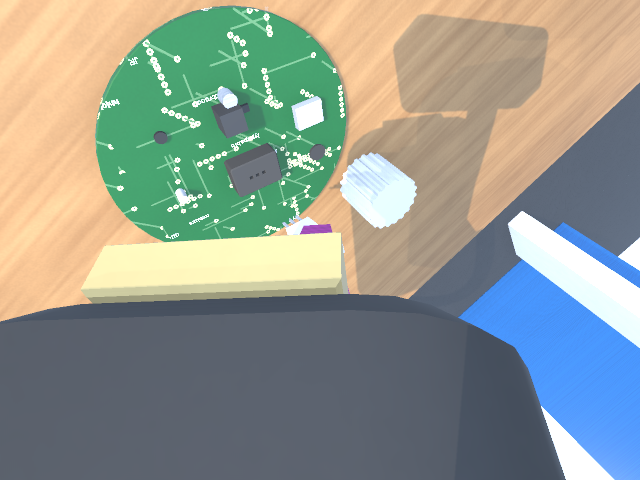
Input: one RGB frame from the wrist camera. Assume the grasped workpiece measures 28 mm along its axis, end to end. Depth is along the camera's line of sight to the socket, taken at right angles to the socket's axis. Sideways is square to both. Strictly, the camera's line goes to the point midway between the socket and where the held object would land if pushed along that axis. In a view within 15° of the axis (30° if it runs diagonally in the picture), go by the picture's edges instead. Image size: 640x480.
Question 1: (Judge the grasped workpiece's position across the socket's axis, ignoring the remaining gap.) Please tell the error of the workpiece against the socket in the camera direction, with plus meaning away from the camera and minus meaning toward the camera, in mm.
+5.7 mm

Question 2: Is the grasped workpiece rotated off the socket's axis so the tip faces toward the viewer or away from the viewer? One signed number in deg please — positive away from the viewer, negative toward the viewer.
11.7

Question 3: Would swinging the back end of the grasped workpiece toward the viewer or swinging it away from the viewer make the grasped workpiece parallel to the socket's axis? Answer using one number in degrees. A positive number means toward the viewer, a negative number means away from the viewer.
-11.7

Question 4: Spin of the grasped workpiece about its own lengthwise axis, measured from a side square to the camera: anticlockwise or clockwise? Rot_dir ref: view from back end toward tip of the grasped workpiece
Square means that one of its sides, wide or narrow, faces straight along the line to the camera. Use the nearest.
Clockwise

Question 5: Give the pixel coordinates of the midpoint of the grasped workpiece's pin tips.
[290, 219]

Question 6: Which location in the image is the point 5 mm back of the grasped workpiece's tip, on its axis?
[296, 225]

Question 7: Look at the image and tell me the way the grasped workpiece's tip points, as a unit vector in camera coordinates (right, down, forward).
[-0.50, -0.41, 0.76]

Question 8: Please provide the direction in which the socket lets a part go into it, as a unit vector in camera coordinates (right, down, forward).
[-0.50, -0.60, 0.62]

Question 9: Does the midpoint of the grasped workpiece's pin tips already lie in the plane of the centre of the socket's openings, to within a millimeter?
No

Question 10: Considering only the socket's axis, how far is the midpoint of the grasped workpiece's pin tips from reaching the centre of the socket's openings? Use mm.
22.6 mm

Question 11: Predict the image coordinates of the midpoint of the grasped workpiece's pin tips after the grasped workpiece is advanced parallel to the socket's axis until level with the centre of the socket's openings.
[263, 186]
